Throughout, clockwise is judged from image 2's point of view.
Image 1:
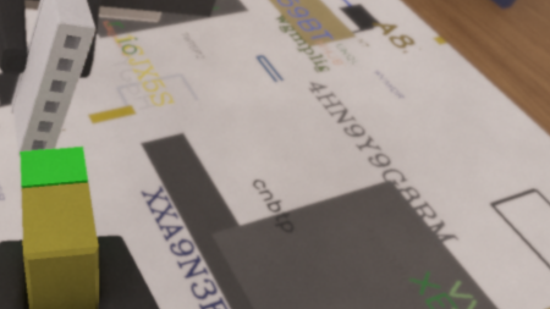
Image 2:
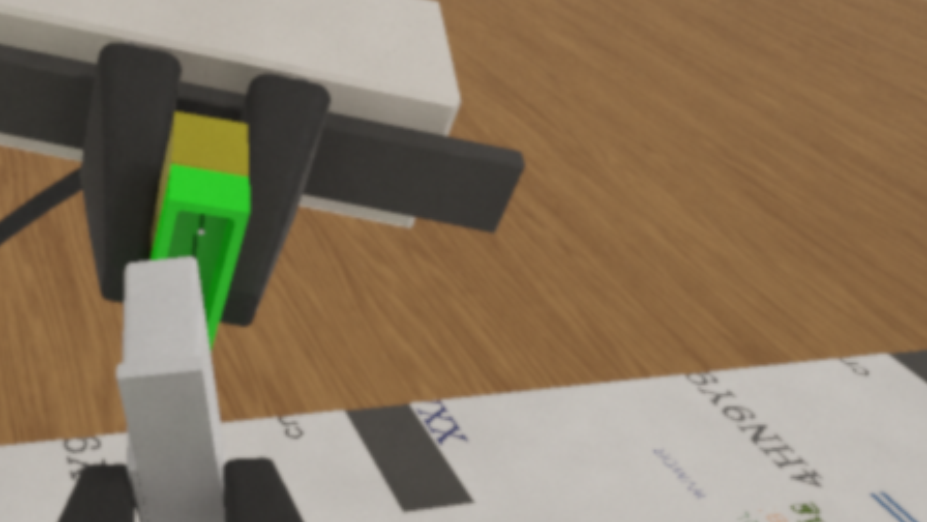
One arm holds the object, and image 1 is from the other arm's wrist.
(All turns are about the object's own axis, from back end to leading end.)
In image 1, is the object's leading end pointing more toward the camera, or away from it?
toward
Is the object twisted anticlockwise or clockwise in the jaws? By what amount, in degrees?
anticlockwise, 5 degrees
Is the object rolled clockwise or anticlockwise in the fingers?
anticlockwise
